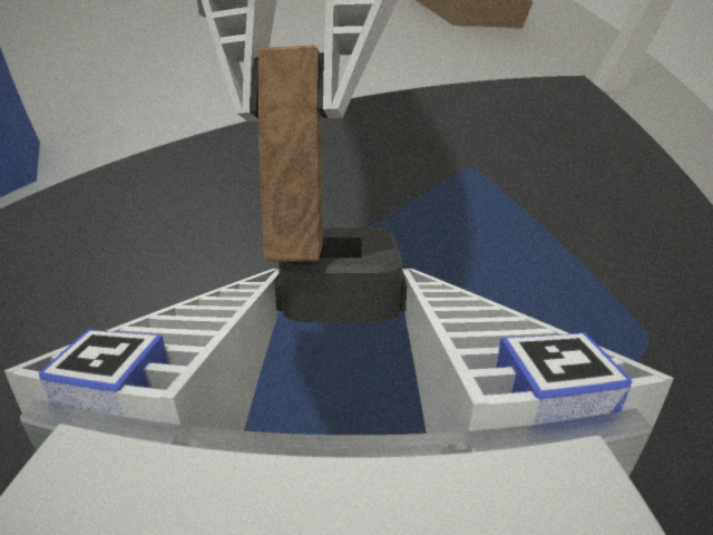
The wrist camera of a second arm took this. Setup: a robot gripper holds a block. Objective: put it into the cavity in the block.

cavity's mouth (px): (329, 246)
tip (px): (294, 254)
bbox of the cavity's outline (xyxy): [293, 237, 361, 258]
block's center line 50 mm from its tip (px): (292, 72)
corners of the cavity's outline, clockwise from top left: (302, 237), (361, 237), (361, 258), (293, 258)
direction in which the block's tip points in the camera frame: [-0.01, 0.95, 0.32]
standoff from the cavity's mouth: 2.1 mm
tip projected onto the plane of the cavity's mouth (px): (295, 261)
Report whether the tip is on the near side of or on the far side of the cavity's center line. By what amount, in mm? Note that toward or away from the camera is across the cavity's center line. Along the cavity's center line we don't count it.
near side, 11.3 mm
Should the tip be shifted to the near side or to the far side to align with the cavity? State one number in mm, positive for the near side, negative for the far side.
-11.3
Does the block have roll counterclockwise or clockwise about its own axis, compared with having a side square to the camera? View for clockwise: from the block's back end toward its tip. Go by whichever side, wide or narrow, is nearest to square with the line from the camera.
clockwise
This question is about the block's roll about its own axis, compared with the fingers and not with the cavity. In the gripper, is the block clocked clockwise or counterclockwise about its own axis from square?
counterclockwise
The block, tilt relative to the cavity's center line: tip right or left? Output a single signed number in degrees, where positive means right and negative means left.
-1
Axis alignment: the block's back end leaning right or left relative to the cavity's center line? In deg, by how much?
right, 1 degree
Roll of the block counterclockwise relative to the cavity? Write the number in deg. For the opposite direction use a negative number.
1
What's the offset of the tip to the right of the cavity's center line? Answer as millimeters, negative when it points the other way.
-10.3
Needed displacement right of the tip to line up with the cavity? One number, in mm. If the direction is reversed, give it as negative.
10.3
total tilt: 3 degrees
